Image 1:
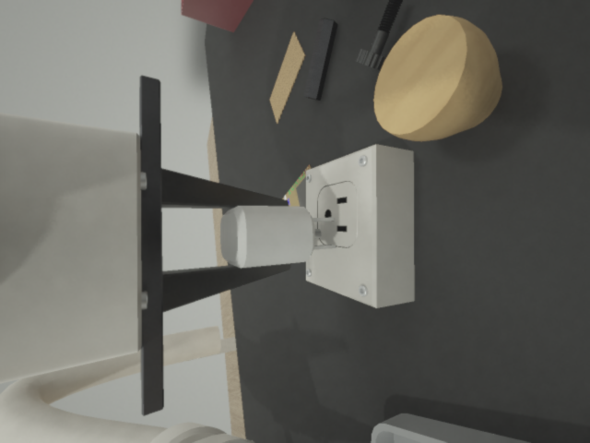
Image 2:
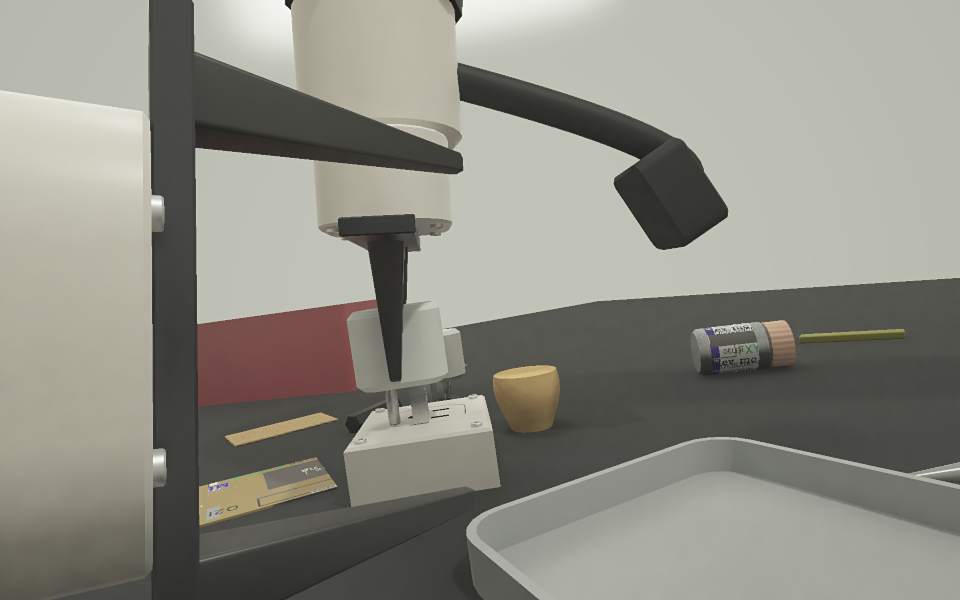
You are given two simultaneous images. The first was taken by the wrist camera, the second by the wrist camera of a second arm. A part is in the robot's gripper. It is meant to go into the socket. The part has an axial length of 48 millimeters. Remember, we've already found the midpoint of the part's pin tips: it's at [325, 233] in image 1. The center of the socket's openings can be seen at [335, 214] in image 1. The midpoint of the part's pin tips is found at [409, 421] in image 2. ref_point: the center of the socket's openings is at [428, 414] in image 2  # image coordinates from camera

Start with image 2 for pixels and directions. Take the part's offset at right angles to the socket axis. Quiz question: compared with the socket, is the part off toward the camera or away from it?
Toward it
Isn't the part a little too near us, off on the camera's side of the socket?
Yes
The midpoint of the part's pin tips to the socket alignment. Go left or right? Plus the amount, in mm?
right, 8 mm
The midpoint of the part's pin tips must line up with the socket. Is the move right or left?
right
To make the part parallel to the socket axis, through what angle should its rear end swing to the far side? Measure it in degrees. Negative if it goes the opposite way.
1.2
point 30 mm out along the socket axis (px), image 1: [275, 213]
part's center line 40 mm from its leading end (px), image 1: [246, 236]
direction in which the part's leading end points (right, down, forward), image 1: [0.89, -0.01, 0.45]
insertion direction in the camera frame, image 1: [0.89, 0.01, 0.45]
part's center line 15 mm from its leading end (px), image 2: [404, 385]
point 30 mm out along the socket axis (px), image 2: [418, 345]
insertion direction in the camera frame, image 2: [0.14, 0.99, 0.03]
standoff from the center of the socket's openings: 0 mm
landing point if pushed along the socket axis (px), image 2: [409, 422]
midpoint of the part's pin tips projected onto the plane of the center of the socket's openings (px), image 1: [326, 233]
